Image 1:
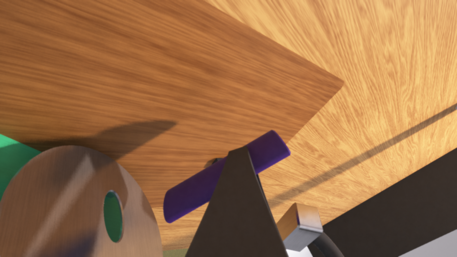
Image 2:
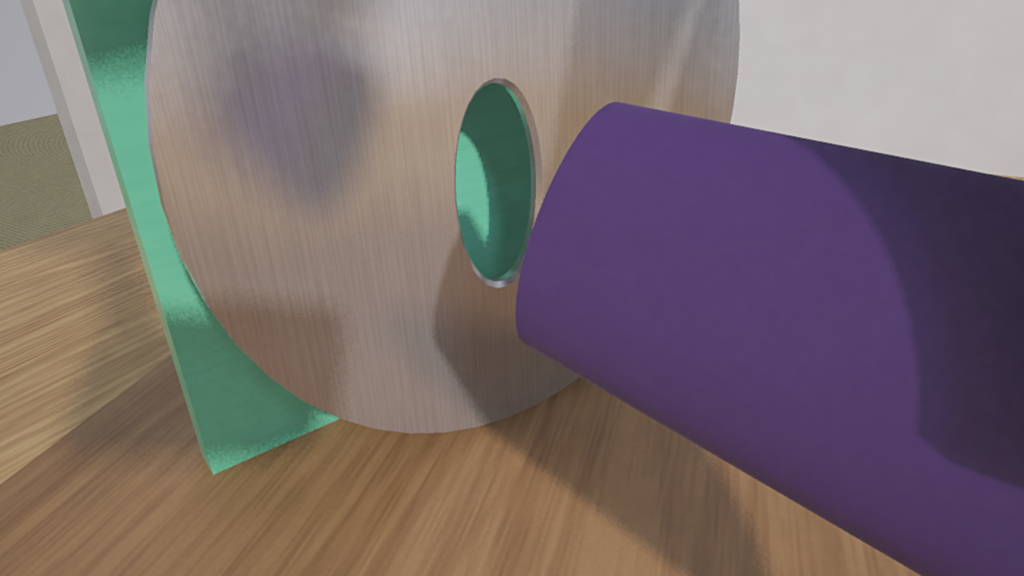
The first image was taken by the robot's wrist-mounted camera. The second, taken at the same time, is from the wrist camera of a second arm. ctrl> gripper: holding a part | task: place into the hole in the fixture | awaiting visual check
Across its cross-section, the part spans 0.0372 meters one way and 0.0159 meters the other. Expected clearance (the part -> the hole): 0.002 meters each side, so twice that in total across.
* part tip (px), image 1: (168, 205)
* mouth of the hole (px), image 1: (114, 214)
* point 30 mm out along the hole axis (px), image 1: (147, 196)
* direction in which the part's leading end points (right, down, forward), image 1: [-0.86, 0.51, 0.07]
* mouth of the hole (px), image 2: (500, 189)
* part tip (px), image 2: (568, 224)
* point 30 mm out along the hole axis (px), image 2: (607, 229)
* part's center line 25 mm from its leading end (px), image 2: (713, 280)
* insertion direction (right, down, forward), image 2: [-0.61, -0.33, 0.72]
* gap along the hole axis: 37.6 mm
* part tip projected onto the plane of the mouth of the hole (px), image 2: (430, 170)
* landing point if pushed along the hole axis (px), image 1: (128, 227)
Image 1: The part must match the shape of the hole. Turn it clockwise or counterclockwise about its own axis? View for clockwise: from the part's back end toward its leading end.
counterclockwise
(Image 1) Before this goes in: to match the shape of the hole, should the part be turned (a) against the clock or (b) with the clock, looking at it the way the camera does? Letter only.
a
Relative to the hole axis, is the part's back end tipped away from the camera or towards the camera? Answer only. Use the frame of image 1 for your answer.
towards
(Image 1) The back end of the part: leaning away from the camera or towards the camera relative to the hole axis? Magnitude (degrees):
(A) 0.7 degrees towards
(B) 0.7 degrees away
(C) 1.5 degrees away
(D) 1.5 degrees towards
D
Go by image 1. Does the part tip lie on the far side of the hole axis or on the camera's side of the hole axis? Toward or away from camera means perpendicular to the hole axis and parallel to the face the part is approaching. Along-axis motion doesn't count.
far side
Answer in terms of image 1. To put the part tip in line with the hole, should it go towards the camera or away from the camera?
towards
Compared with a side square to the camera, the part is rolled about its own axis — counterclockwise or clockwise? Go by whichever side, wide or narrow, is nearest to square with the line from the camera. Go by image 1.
counterclockwise
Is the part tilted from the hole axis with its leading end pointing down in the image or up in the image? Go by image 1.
down
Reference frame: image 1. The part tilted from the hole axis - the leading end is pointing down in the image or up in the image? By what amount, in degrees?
1.7 degrees down
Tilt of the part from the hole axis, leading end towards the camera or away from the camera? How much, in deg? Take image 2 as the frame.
2.2 degrees towards
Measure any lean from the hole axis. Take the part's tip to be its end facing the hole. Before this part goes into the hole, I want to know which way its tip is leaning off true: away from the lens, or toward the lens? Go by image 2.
Toward the lens
